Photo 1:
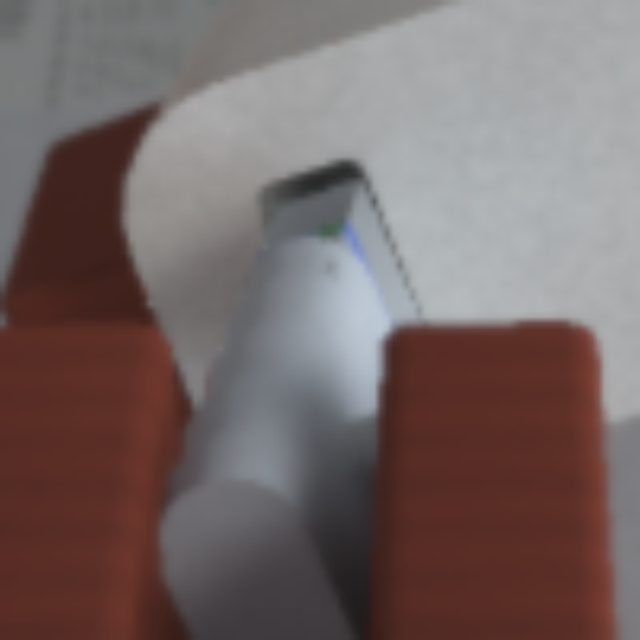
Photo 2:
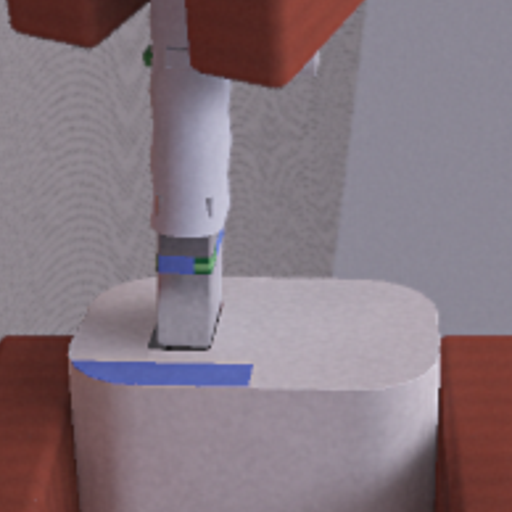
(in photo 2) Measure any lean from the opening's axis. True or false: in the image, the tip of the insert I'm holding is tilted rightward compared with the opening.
False

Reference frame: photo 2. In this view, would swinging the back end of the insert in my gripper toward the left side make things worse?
No

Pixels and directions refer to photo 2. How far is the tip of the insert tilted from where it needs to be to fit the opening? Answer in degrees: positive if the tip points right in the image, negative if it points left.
-2°
